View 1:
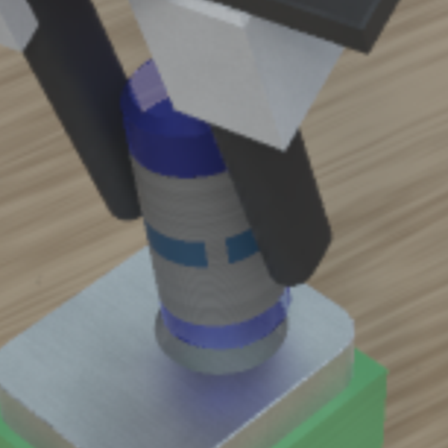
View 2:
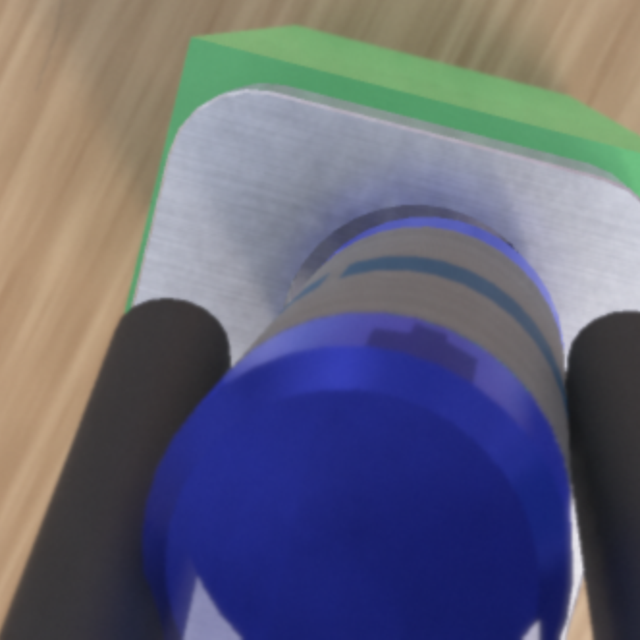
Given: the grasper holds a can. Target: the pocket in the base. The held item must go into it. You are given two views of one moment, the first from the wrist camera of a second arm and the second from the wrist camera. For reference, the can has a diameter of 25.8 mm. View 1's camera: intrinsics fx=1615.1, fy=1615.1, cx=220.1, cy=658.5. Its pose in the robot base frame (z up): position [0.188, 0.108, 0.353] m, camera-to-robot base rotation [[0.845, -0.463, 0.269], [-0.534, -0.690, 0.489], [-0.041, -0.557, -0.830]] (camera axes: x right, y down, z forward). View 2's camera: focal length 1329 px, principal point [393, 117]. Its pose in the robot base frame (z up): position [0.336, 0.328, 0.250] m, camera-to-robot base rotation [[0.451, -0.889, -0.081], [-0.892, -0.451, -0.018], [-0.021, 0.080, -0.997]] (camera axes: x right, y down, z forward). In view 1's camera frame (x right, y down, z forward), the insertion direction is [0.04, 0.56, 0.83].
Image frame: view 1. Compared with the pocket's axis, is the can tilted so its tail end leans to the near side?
No

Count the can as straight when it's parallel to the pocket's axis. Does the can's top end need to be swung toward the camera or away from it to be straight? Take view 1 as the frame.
The top end needs to be swung toward the camera.
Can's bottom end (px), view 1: [227, 311]
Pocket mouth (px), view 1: [221, 325]
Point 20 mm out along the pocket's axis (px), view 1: [217, 248]
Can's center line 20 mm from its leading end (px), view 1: [214, 231]
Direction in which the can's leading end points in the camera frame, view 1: [0.12, 0.59, 0.80]
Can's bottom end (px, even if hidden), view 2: [429, 346]
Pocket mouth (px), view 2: [415, 339]
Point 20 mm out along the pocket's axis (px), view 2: [414, 397]
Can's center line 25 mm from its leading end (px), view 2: [401, 426]
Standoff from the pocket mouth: 4.0 mm
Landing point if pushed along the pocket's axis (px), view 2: [429, 336]
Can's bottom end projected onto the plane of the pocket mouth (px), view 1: [228, 326]
